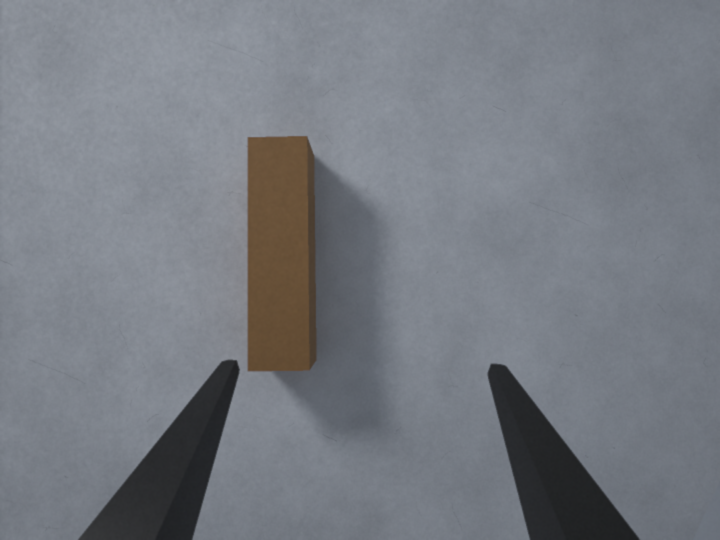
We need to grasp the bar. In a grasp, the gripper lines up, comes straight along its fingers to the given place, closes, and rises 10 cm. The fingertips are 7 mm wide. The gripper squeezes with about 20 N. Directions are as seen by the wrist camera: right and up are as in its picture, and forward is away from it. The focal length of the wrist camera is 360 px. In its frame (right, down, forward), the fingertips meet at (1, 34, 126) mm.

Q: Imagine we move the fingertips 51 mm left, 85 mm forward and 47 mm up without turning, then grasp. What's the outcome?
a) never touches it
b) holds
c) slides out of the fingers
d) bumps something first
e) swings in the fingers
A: b
